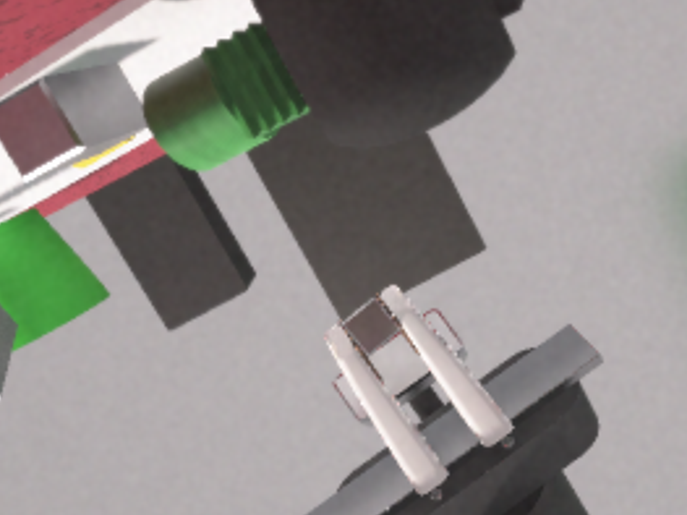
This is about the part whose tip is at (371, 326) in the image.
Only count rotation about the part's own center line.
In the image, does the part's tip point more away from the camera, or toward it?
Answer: toward
